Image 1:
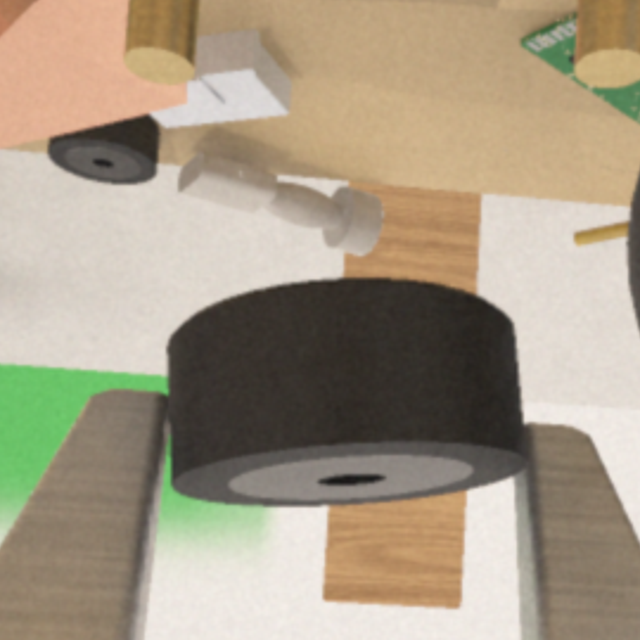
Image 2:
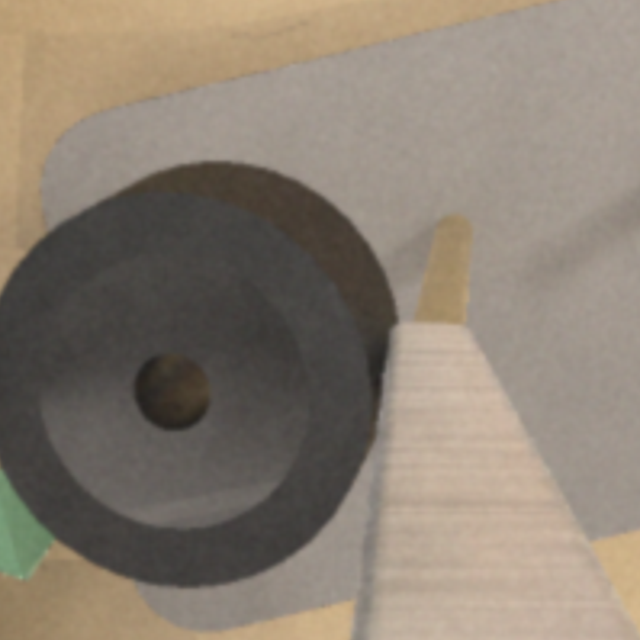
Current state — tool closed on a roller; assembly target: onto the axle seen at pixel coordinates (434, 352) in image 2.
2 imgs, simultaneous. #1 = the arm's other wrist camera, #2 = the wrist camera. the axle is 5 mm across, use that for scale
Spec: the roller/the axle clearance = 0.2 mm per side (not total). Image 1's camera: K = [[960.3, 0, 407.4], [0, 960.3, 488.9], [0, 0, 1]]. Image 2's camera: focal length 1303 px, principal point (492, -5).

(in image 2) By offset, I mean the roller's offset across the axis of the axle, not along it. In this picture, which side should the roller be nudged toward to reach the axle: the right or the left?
It should be nudged toward the right.
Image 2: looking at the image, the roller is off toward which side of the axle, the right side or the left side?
the left side
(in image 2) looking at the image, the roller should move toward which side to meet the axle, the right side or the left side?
the right side
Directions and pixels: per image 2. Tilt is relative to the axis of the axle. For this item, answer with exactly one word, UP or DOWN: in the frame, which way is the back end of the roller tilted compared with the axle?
DOWN
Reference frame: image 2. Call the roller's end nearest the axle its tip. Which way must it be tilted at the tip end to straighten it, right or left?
left
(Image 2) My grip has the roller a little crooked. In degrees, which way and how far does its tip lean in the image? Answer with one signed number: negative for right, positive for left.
-7°
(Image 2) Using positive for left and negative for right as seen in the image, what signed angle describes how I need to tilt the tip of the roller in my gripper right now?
7°
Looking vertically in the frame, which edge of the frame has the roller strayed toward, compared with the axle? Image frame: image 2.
The top edge
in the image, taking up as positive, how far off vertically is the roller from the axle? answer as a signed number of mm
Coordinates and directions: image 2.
+5.9 mm
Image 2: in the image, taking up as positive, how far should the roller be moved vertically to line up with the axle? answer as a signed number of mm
-5.9 mm
